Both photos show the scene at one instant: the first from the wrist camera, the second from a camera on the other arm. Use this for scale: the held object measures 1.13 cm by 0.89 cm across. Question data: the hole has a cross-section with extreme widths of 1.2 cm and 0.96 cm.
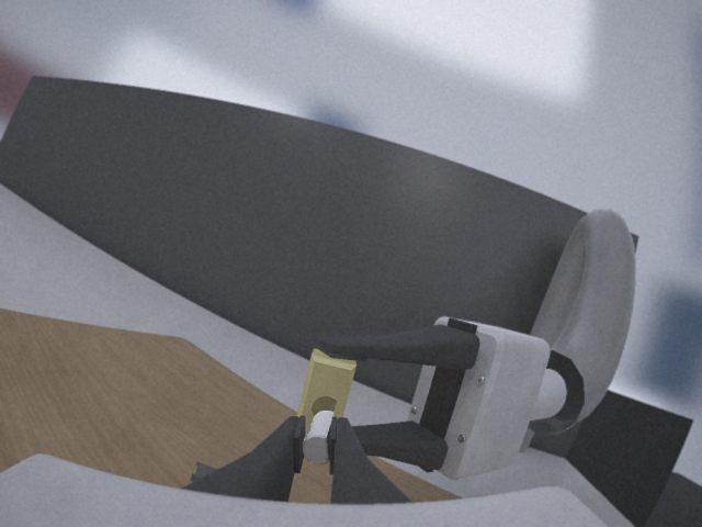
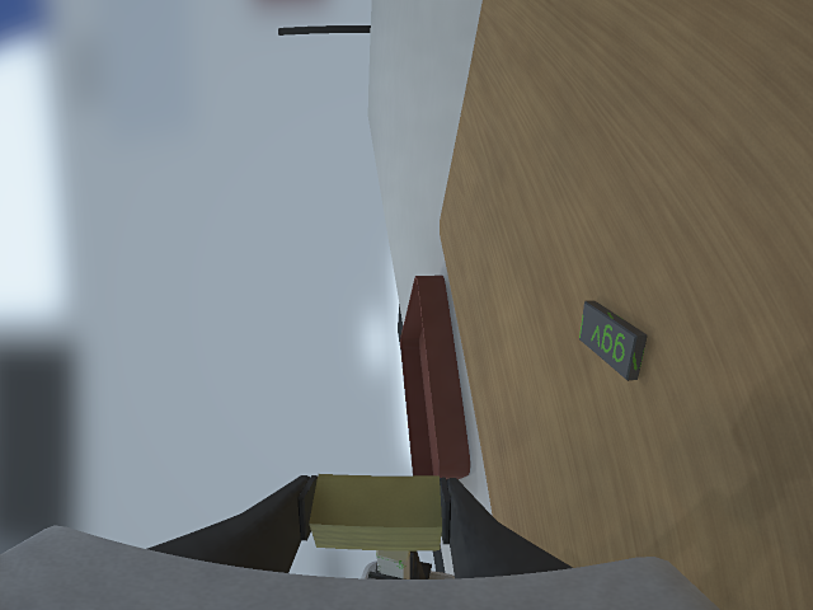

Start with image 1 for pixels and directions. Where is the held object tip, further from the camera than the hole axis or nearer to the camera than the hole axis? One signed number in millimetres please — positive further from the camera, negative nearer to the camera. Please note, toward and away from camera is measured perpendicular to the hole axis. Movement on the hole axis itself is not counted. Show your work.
Image 1: tip at (326, 423), hole at (326, 409)
Image 2: tip at (392, 552), hole at (386, 533)
Let g be the gap along the axis, d the offset away from image 1's camera, and s the offset to the right in image 1
s ≈ 1.1 mm
In image 1 it looks 5.3 mm out along the axis: 0.34 g + 0.94 d - 0.01 s = 5.3
In image 2 it looks 6.7 mm out along the axis: 0.52 g + 0.16 d + 0.84 s = 6.7
Solving: g = 10.5 mm, d = 1.8 mm
Final answer: 1.8
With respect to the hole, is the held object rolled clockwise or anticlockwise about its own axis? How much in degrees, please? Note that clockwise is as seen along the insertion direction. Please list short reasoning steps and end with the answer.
Across its tip, its midline runs from (317, 423) to (336, 422)
Matched to the hole, that would run from (317, 420) to (336, 425)
So it's rolled about 18° anticlockwise
Final answer: anticlockwise, 18°
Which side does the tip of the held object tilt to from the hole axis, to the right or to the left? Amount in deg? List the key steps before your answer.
Tip at (326, 423)
20 mm back along its center line: (320, 442)
If it were straight, that would be at (324, 444)
The difference has a component of 3.9 px to the left
At about 2.92 px/mm, that's 3.9 / 2.92 = 1.3 mm
Its tail end leans asin(1.3 / 20) = 4° that way, so its tip points to the right
Final answer: right, 4°
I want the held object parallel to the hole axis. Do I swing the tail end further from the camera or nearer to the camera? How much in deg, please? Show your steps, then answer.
If it were straight, the held object would be seen about 22° from end-on
It's seen about 22° from end-on
Its tail end leans 22 - 22 = 0°
Final answer: 0°
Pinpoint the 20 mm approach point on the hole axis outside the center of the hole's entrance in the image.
(323, 427)
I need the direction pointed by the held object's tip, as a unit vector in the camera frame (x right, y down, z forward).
[0.06, 0.06, 1.00]
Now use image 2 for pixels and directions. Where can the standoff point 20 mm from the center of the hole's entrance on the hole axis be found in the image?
(388, 561)
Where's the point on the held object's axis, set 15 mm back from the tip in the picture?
(393, 568)
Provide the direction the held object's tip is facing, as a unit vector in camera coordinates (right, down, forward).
[0.00, -0.84, -0.54]
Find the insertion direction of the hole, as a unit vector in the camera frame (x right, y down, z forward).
[0.00, -0.87, -0.49]
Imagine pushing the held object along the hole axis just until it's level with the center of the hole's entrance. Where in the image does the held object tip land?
(392, 536)
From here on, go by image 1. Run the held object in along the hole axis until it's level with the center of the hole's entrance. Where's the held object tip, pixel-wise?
(328, 414)
